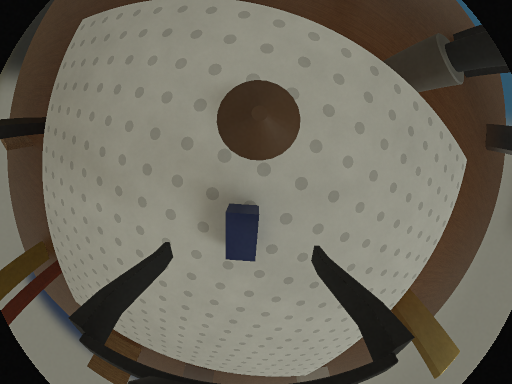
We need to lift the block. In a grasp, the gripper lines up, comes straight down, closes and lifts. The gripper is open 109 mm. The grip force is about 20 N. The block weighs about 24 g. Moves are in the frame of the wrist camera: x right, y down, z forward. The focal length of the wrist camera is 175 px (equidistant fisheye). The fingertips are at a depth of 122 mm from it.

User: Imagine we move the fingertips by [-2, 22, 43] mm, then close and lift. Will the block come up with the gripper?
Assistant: No.

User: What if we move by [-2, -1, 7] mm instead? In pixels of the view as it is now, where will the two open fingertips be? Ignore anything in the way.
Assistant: [172, 246] and [307, 250]

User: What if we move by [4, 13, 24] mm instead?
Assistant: [188, 255] and [308, 257]

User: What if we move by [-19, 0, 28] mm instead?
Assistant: [167, 239] and [283, 244]

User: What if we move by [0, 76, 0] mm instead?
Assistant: [184, 322] and [303, 326]

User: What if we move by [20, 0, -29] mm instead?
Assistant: [180, 267] and [354, 264]
